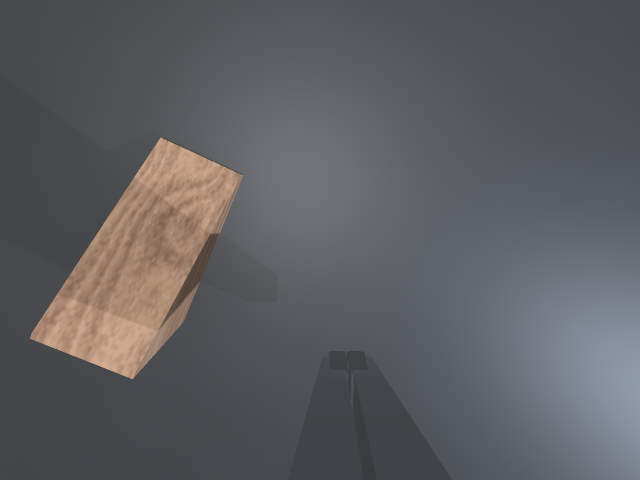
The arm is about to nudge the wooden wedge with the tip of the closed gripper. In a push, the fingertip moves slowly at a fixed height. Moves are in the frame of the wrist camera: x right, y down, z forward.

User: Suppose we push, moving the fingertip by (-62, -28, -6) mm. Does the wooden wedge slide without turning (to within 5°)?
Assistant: Yes

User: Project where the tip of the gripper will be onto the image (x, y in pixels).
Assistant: (169, 292)

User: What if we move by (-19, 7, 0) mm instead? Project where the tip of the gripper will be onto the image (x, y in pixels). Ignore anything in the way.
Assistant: (293, 386)

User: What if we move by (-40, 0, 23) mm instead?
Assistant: (249, 346)

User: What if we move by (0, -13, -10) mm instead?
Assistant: (348, 338)

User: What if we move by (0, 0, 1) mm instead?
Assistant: (346, 364)
